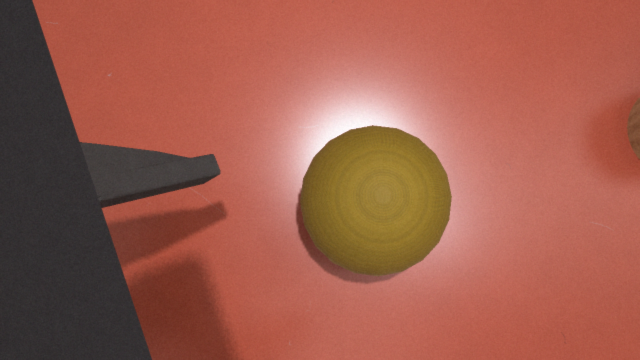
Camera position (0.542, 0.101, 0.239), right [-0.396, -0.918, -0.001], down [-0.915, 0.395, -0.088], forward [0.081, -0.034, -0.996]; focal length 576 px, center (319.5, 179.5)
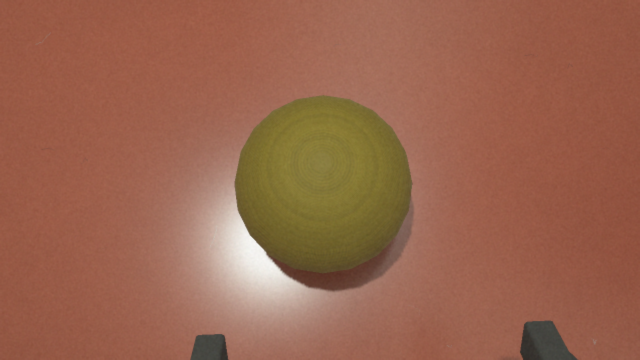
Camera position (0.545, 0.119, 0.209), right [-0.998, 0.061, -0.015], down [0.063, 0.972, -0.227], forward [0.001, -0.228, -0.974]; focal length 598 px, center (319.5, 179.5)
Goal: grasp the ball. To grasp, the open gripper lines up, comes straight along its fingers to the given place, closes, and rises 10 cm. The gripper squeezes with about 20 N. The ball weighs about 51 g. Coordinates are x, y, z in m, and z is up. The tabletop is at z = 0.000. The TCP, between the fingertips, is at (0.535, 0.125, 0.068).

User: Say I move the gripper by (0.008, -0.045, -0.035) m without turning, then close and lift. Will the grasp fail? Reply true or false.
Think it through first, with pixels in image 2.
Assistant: Open fingertips: (216, 192) and (438, 182)
Their height above the table: 0.033 m
Way in: clear.
The fingers overlap it by 0.021 m from their tips.
Width at the pads: 0.051 m
Once gripped, the pads press on it about 15° from head-on.
Weight: about 51 g
Center of mass: (323, 184)
The pads can hold that.
Answer: false

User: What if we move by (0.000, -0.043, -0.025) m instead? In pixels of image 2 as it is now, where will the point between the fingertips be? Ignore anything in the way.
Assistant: (355, 183)
